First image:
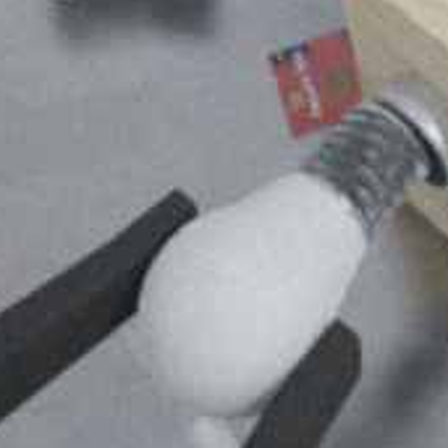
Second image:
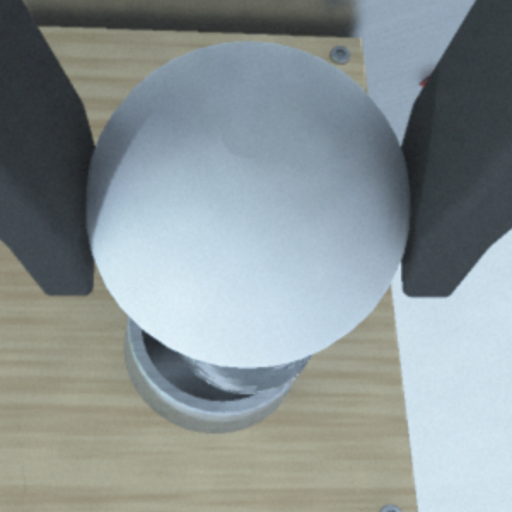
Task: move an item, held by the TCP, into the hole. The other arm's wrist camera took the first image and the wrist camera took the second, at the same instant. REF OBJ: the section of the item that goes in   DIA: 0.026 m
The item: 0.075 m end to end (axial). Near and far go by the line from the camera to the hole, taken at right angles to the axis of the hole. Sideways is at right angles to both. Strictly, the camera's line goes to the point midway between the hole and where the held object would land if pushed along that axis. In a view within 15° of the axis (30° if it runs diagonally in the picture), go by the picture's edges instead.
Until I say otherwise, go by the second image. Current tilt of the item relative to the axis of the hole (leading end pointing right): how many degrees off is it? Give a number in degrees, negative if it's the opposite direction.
+6

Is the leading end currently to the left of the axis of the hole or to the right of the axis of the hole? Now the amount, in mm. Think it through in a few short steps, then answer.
Leading end at (247, 324), hole at (219, 326)
Gap along the axis ≈ 2.2 mm
Pushed straight in, it lands at (245, 329)
Its miss has a component of 25.5 px right
Scale that way ≈ 5.74 px/mm
Offset = 25.5 / 5.74 = 4.4 mm
Final answer: right, 4.4 mm

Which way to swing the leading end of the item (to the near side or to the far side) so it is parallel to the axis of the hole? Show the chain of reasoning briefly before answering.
Leading end at (247, 324)
50 mm back along its center line: (247, 215)
If it were straight, that would be at (300, 185)
The difference has a component of 43.0 px to the near side
At about 6.39 px/mm, that's 43.0 / 6.39 = 6.7 mm
Its back end leans asin(6.7 / 50) = 8° that way, so its leading end points to the far side
Final answer: near side

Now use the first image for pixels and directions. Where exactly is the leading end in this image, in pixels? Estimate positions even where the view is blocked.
(391, 138)

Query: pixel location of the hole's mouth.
(410, 145)

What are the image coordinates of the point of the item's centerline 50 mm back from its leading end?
(251, 294)

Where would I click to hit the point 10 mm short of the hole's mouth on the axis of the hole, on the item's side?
(381, 171)

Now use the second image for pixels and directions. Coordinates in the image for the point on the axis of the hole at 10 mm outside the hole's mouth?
(226, 304)

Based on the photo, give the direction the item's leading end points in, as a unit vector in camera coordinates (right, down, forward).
[0.02, 0.36, 0.93]

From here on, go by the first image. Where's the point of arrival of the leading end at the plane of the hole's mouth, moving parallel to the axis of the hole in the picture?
(397, 133)

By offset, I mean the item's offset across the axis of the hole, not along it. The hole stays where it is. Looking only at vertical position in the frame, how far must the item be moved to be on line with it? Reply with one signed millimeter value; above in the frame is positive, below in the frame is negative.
-4.3 mm

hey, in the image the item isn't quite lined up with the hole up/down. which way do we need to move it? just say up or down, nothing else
down
